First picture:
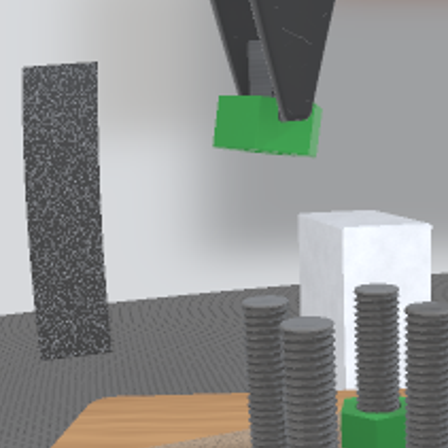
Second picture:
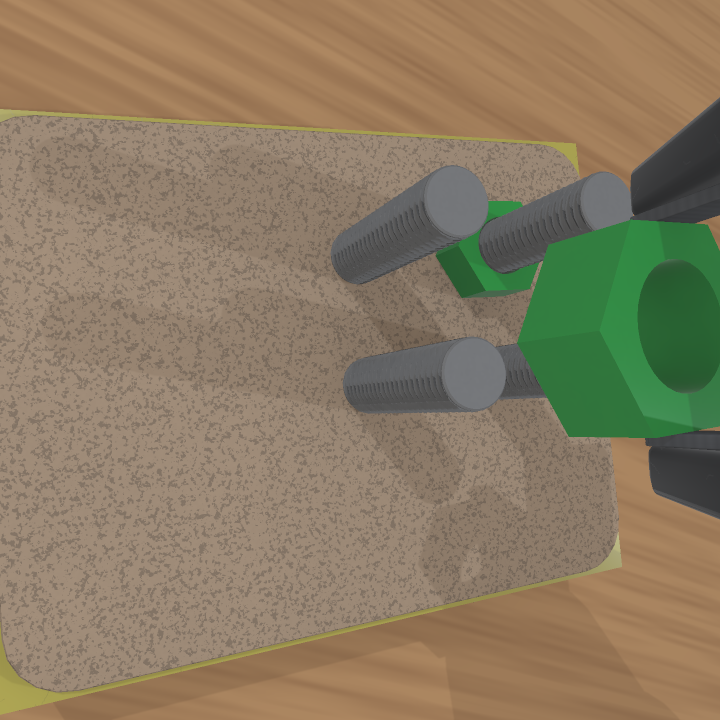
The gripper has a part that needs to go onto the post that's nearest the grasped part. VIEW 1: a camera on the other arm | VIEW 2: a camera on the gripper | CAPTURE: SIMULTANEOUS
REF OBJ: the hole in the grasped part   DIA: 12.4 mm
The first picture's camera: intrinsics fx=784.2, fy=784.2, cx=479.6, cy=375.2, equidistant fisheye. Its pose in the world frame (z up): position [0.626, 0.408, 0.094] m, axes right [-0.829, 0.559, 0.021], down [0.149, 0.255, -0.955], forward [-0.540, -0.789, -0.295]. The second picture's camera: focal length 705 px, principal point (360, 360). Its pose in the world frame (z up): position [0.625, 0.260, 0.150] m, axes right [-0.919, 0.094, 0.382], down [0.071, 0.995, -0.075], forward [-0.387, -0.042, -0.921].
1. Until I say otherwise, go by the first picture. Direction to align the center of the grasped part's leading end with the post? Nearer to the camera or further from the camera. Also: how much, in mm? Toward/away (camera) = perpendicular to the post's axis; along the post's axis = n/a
further, 0.4 mm
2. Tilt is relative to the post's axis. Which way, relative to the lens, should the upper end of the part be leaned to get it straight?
Toward the lens
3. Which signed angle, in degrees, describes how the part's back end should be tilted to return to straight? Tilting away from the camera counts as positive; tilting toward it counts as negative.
-3°
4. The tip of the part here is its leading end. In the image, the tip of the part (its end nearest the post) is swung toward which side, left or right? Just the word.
left
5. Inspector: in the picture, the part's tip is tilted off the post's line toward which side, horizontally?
Left
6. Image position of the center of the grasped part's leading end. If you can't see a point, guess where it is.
(265, 152)
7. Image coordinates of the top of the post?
(306, 322)
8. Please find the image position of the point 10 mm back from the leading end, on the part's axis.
(271, 103)
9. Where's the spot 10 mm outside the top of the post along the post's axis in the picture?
(305, 274)
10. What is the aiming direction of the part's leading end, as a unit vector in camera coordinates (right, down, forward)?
[-0.13, 0.97, 0.22]
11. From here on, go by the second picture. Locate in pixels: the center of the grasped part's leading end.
(594, 338)
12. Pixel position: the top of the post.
(475, 373)
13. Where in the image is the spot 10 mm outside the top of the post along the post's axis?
(513, 369)
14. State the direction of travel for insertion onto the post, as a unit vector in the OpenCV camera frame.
[-0.38, 0.08, 0.92]
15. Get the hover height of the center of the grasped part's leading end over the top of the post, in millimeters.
35.3 mm
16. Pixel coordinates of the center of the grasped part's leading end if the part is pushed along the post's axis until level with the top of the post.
(432, 362)
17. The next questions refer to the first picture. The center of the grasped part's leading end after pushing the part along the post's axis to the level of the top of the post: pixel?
(270, 324)
